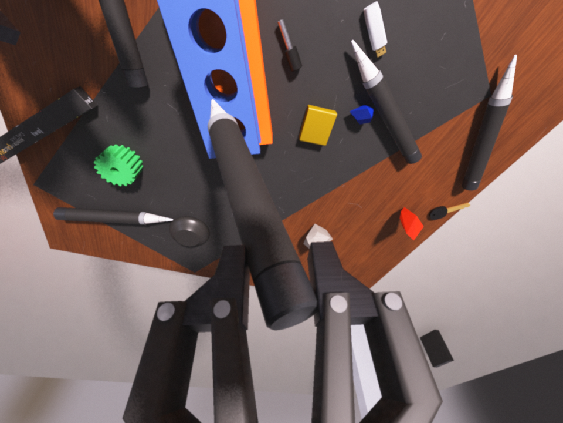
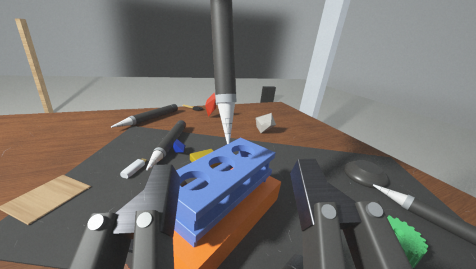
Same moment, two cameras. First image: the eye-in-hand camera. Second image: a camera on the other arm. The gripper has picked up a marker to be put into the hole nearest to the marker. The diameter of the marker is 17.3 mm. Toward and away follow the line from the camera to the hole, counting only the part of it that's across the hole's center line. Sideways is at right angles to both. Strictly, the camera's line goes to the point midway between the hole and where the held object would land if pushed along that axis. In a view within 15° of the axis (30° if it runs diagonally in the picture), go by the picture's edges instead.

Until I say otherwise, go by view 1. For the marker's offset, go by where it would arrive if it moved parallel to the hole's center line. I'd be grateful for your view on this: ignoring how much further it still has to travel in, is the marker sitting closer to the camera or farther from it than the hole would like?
farther

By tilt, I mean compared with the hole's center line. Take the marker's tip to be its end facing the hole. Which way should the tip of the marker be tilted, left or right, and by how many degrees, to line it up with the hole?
Right, 19 degrees

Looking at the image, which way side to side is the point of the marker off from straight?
Left
